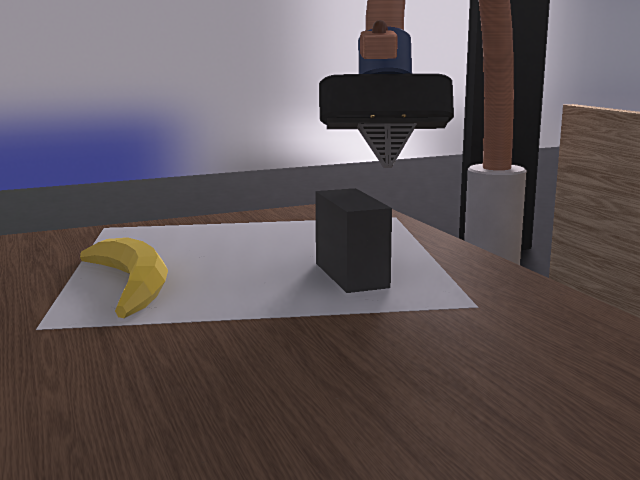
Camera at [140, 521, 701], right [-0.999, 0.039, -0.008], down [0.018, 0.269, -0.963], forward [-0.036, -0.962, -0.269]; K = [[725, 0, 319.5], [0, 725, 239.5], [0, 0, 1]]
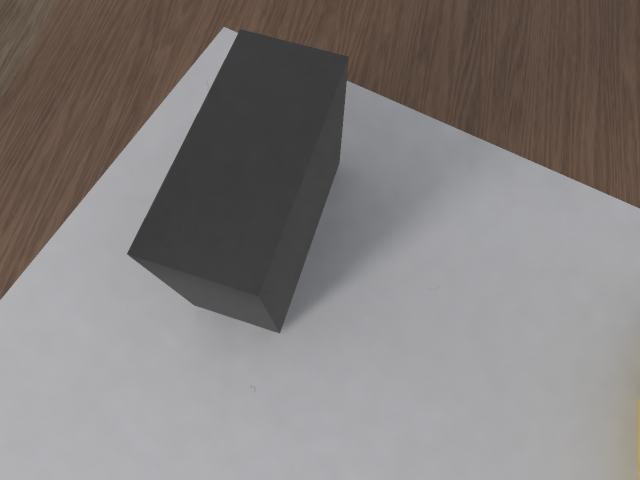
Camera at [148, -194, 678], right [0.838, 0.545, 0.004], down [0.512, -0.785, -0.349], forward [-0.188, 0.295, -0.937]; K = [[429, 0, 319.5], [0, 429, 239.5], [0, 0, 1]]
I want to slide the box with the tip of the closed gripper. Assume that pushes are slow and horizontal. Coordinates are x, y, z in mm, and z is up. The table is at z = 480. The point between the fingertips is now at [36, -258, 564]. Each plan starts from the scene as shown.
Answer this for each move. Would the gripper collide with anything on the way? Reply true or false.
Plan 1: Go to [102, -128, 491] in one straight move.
true
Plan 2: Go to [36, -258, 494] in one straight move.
false
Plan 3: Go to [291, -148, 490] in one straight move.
true
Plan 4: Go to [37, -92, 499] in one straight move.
true
